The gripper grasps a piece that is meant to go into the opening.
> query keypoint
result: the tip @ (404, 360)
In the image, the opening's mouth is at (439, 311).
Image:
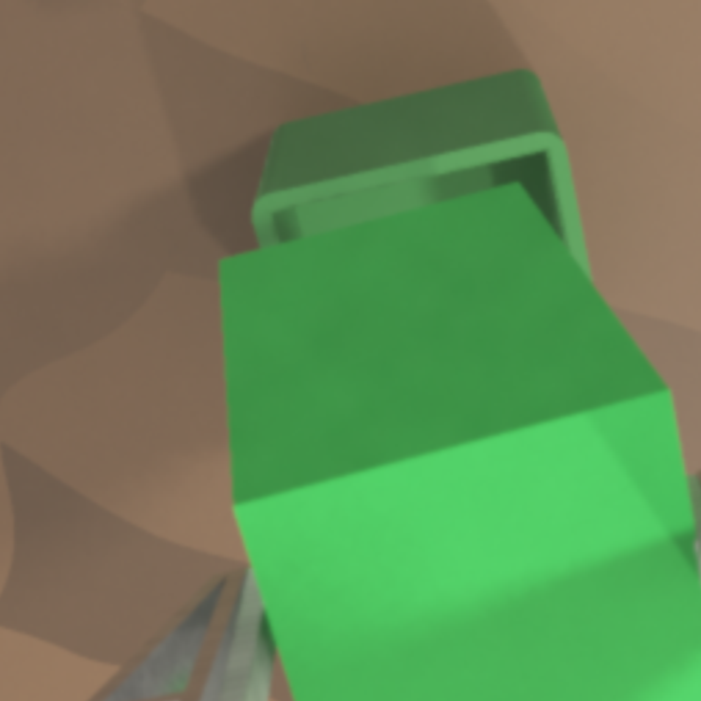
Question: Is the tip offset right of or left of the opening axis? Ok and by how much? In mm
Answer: Left, 4.6 mm
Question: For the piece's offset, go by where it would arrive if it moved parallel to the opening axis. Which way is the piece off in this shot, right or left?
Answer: It's off to the left.
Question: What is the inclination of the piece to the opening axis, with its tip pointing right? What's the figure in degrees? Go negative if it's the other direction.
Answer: -7
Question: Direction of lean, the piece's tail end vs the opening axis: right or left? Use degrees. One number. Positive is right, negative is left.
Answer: 7
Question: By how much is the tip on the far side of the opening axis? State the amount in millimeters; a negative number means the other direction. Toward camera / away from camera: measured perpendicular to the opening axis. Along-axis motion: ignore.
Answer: -5.9
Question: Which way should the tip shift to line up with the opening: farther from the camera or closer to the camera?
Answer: Farther
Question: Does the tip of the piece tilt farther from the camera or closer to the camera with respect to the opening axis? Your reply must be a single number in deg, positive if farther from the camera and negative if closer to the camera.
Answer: 1
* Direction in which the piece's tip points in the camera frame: [-0.15, -0.40, 0.90]
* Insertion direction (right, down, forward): [-0.04, -0.43, 0.90]
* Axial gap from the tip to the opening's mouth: 32.0 mm
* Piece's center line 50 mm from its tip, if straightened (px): (408, 568)
